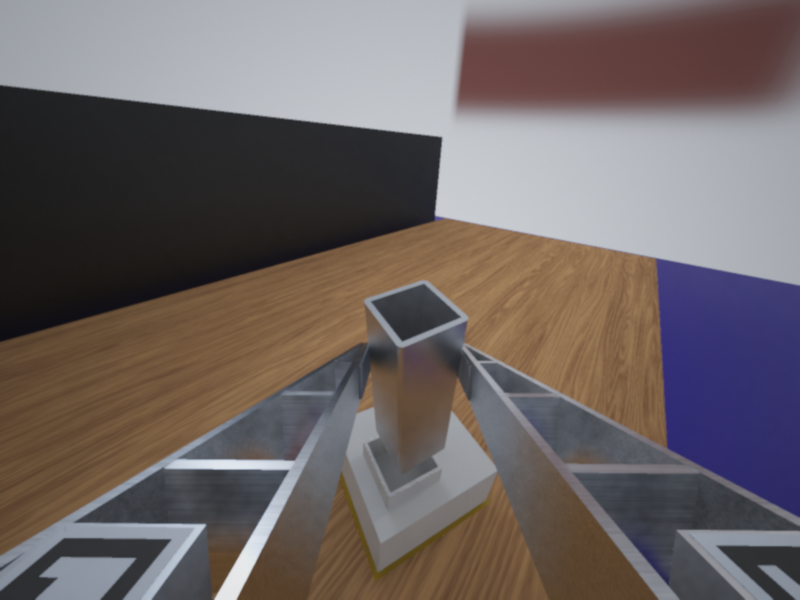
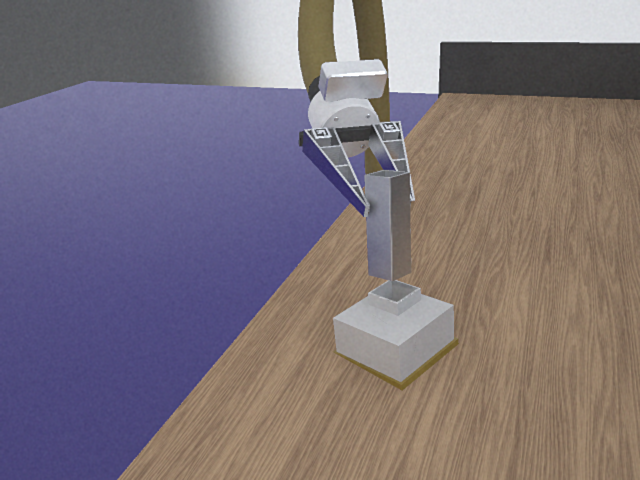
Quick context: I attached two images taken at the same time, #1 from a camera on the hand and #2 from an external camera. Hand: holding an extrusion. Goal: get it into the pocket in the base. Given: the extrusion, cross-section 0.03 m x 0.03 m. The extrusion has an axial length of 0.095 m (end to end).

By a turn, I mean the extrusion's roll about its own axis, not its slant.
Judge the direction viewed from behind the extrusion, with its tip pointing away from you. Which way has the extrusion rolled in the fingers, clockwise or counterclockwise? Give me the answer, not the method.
counterclockwise
